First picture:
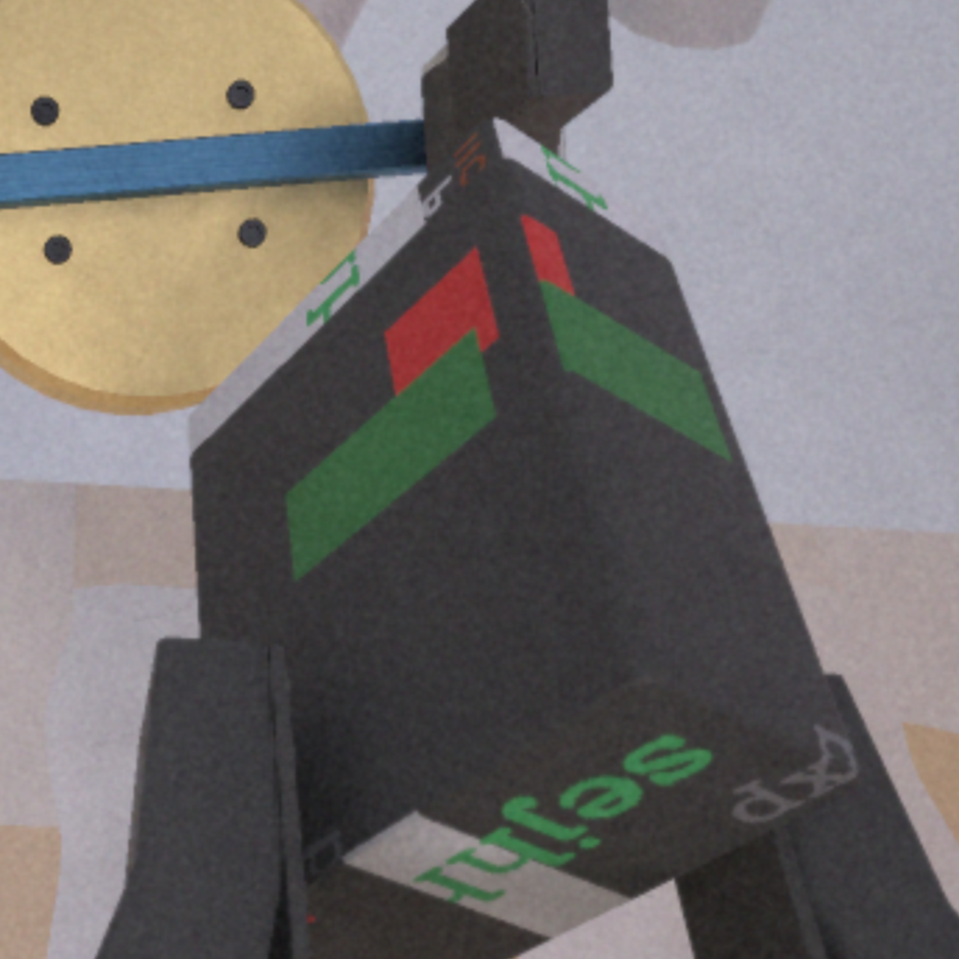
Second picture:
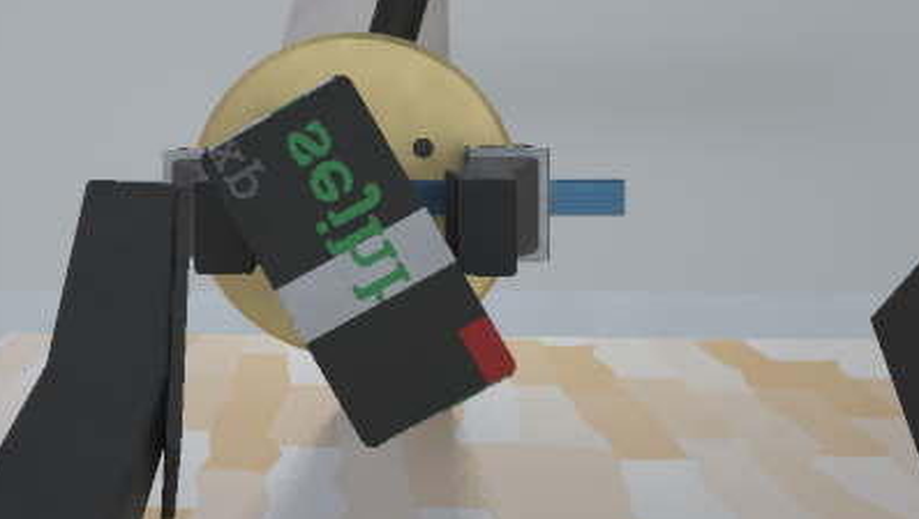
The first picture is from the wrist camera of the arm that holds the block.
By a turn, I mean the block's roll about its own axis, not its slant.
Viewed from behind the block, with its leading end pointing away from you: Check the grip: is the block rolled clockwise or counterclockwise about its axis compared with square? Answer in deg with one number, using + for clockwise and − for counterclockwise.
30
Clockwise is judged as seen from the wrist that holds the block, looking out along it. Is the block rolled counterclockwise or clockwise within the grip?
Clockwise
